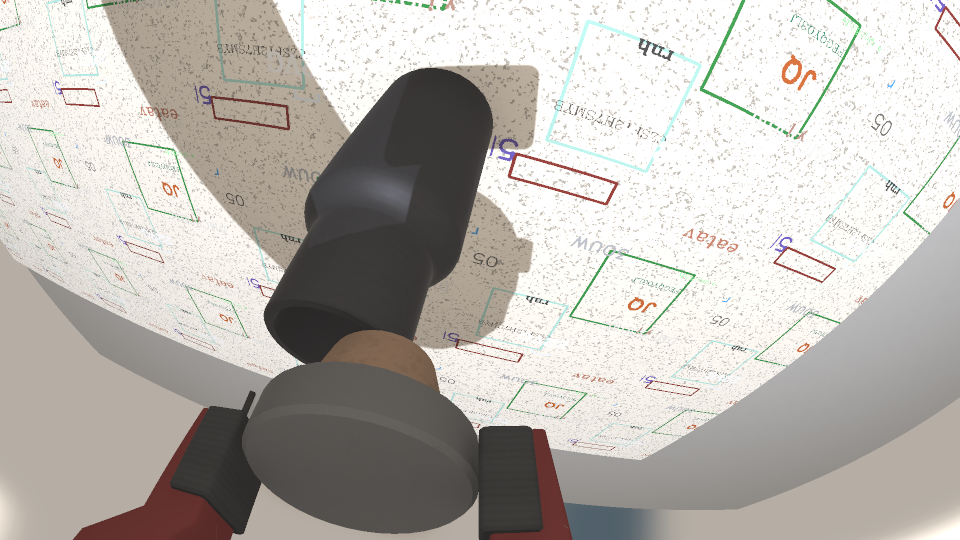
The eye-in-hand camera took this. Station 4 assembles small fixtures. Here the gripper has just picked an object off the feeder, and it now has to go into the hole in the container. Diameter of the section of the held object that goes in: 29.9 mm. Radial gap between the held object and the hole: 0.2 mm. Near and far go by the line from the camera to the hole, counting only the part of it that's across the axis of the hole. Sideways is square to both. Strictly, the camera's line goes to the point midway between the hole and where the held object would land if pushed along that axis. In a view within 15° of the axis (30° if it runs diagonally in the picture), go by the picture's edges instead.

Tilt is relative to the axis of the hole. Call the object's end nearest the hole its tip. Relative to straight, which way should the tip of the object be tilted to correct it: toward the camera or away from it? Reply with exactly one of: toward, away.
toward
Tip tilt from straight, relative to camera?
20° away from the camera.
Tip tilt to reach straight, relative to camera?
20° toward the camera.
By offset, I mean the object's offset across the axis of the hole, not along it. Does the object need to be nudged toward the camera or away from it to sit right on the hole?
Away from it
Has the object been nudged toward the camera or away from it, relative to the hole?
Toward it
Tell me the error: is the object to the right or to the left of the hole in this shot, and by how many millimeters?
To the right, 12.5 millimeters
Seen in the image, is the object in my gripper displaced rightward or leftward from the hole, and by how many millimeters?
Rightward, 12.5 mm
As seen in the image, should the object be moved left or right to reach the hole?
Left
